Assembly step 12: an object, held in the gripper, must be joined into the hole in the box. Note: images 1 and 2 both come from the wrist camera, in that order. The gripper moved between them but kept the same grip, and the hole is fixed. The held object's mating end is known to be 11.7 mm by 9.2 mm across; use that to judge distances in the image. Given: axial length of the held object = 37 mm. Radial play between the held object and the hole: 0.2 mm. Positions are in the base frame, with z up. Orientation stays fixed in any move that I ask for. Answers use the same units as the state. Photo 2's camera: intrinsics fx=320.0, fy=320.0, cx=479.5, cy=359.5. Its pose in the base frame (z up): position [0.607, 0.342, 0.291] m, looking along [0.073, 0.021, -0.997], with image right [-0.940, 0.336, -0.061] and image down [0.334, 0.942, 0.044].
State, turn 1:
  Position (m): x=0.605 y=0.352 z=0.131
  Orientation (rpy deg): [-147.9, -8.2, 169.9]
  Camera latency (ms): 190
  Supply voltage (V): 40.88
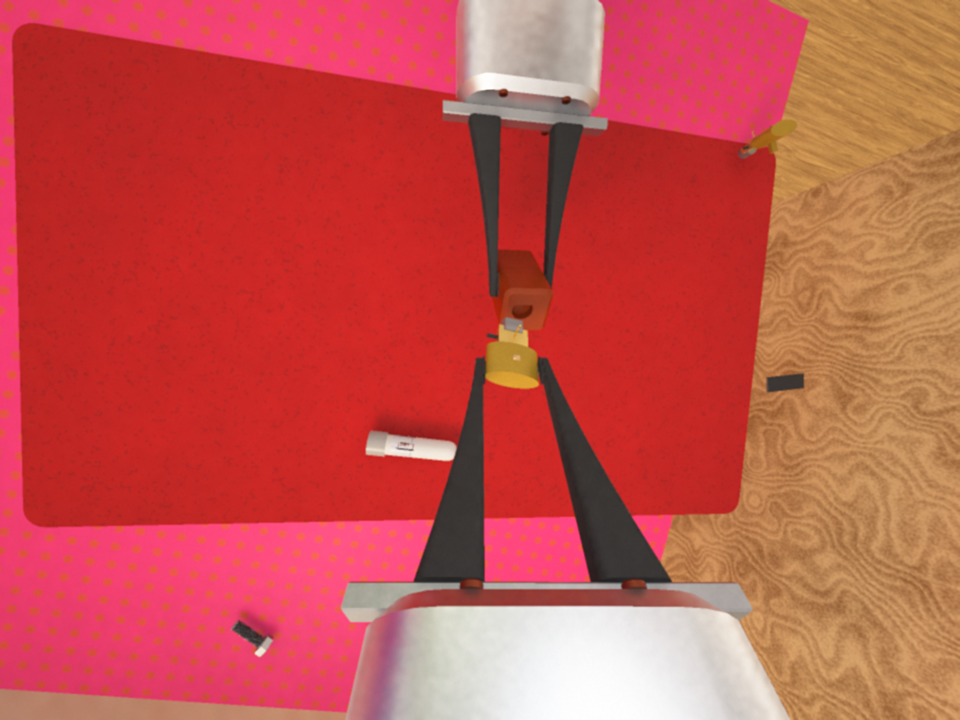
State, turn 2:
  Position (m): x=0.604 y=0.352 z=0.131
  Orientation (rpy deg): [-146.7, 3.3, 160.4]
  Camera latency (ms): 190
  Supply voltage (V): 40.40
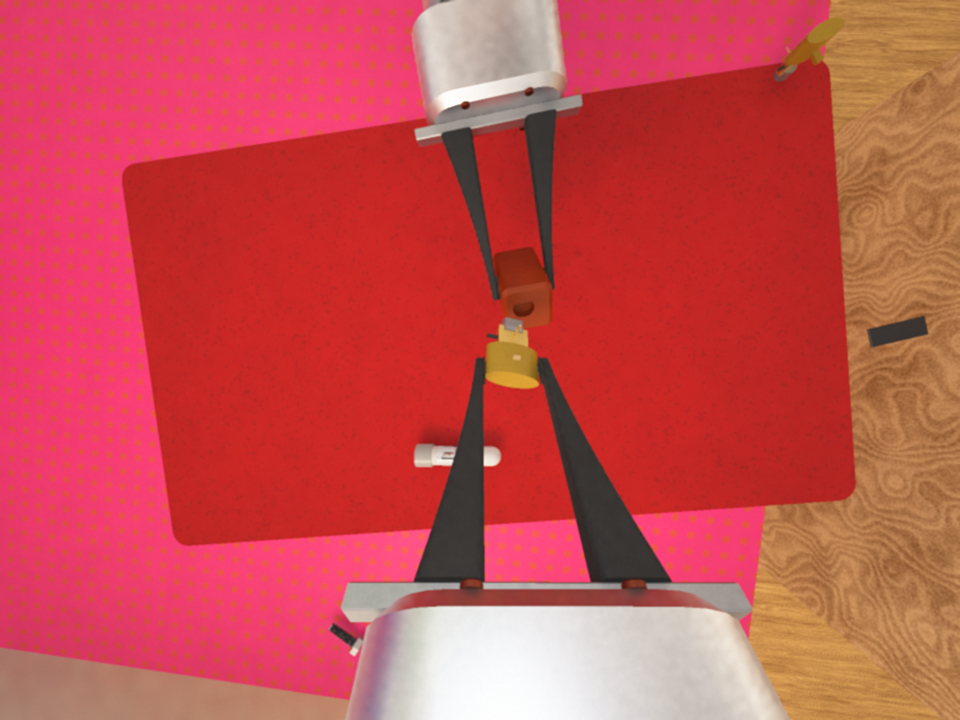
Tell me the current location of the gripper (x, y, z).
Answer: x=0.604 y=0.352 z=0.131

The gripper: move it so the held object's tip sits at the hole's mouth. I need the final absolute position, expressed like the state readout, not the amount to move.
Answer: x=0.594 y=0.346 z=0.122

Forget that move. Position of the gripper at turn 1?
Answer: x=0.605 y=0.352 z=0.131
